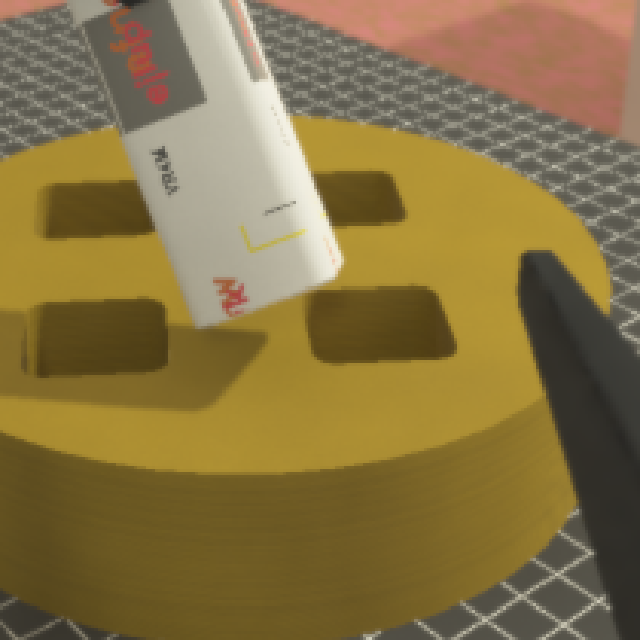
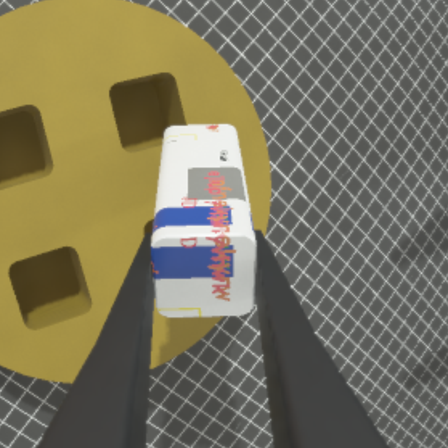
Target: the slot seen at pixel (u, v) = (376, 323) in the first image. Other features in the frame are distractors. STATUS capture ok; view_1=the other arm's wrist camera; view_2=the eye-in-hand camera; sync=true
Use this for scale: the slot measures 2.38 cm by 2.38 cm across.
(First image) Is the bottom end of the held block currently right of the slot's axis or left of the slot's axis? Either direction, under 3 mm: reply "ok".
left

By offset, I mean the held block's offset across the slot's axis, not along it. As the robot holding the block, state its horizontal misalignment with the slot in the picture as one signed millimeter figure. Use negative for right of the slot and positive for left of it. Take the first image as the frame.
+16.9 mm

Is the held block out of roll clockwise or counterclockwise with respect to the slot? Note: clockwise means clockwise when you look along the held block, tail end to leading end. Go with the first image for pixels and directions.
clockwise

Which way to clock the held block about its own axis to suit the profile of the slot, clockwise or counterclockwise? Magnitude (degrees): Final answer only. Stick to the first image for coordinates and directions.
8° counterclockwise

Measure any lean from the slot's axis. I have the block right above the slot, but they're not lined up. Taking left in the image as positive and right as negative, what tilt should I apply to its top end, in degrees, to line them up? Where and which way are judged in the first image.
-22°

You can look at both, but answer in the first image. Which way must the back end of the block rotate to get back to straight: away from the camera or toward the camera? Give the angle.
Toward the camera, 23°

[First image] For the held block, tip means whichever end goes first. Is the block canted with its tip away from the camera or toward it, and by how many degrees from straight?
Tip toward the camera, 23°

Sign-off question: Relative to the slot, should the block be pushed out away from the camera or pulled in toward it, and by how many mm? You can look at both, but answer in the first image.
Out away from the camera, 12.2 mm

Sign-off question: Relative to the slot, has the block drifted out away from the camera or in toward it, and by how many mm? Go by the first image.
In toward the camera, 12.2 mm

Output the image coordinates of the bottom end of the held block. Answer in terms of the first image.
(272, 296)

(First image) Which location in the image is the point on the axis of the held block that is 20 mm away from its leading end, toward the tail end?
(226, 177)

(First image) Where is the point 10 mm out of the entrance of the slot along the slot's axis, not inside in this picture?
(379, 270)

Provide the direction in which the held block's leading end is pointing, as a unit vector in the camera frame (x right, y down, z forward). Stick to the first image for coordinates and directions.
[0.37, 0.93, 0.05]

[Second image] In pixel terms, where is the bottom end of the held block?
(201, 157)

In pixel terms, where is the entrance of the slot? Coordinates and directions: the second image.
(148, 111)

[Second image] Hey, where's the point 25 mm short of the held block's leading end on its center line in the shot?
(202, 194)

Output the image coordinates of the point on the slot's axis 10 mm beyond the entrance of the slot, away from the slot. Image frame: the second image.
(157, 109)

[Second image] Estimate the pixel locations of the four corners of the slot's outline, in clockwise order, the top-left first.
(106, 84), (173, 70), (189, 138), (123, 155)

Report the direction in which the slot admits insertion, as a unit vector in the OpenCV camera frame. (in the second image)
[-0.37, -0.11, 0.92]

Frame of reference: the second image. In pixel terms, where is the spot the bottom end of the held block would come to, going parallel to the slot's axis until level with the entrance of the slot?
(188, 158)

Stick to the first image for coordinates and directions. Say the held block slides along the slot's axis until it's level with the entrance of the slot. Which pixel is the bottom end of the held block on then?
(272, 359)

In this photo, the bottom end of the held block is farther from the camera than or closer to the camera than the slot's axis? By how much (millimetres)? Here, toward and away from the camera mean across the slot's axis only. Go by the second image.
11.7 mm farther

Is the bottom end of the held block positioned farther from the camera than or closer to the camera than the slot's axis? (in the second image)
farther
